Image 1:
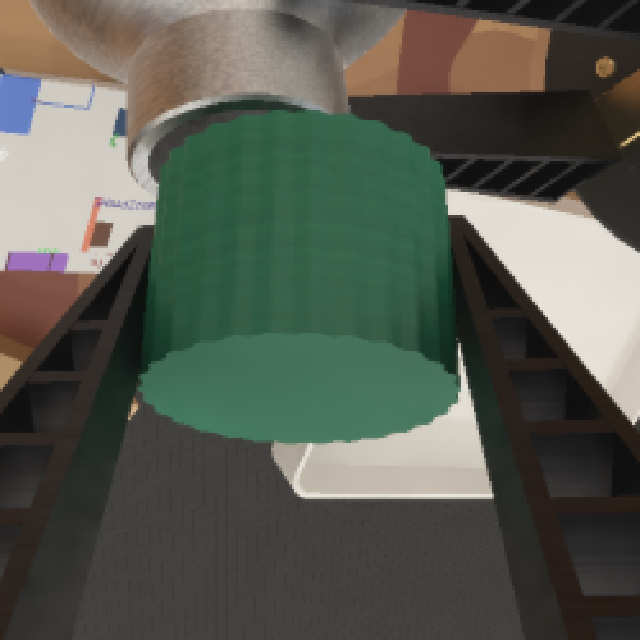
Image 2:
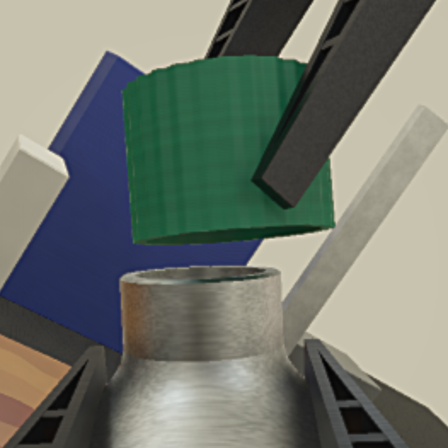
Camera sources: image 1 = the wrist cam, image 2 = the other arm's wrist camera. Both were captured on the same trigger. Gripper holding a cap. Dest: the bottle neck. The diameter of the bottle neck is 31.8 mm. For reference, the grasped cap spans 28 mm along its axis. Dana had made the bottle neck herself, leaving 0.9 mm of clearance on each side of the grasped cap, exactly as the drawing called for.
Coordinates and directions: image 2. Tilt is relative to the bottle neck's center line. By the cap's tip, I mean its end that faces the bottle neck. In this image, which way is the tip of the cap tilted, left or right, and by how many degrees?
Right, 2.2 degrees
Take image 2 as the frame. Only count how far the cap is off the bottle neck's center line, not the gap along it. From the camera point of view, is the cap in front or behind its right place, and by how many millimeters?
In front, 5.0 mm
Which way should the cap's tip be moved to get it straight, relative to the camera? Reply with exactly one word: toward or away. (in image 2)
away
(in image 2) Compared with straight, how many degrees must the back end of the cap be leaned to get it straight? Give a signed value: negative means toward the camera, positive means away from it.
-5.9°
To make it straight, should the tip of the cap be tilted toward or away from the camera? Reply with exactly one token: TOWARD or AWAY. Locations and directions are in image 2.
AWAY
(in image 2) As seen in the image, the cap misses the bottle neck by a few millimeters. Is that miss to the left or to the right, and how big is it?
To the right, 6.6 mm
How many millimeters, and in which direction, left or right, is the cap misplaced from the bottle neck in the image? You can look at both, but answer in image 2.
6.6 mm, right
